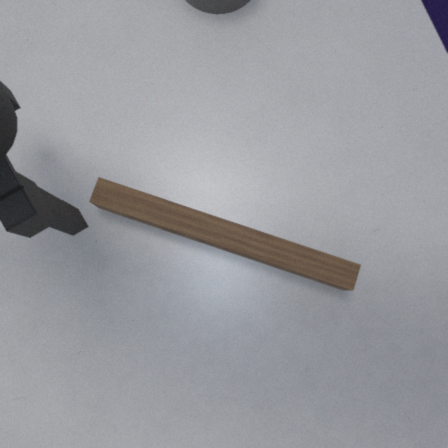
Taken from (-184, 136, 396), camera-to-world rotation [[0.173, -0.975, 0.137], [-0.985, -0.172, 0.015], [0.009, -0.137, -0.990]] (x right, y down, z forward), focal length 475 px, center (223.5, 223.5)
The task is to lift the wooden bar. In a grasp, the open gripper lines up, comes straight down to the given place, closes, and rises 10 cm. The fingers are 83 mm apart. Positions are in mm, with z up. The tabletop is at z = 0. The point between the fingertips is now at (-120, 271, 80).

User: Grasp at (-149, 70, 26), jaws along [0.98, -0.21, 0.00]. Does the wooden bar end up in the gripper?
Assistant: Yes
